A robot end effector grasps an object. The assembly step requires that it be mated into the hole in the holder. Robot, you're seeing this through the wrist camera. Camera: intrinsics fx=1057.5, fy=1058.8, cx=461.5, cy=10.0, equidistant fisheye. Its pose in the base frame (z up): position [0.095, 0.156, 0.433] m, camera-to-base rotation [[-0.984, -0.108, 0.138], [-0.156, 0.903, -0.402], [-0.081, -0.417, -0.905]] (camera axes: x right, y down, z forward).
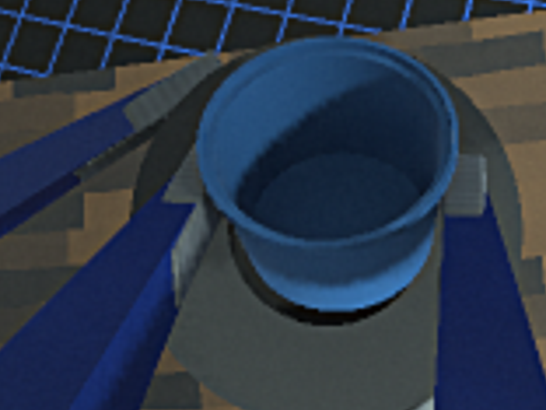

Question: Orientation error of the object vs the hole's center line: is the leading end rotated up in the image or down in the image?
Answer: down

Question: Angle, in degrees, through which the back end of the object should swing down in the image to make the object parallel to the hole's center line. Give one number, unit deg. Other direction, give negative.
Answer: +27

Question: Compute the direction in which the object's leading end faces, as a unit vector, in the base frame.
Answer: [0.04, 0.34, -0.94]

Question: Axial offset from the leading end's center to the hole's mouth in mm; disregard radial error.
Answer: Hard to tell when looking along the axis: about 12 to 34 mm. A look from the side would help.
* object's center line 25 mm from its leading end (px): [328, 146]
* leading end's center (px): [339, 227]
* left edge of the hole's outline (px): [228, 223]
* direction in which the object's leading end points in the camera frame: [-0.02, 0.69, 0.72]
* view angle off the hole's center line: 7 degrees
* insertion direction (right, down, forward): [-0.04, 0.28, 0.96]
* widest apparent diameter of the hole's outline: 199 px
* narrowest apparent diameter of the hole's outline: 197 px

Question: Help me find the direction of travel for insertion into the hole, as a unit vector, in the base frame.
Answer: [0.14, -0.12, -0.98]
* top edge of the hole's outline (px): [329, 128]

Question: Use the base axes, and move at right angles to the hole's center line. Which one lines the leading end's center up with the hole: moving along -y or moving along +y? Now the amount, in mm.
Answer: -y, 1.0 mm
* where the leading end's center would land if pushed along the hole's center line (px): [345, 234]
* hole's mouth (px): [326, 226]

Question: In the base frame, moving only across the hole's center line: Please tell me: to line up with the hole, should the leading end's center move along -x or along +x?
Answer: +x
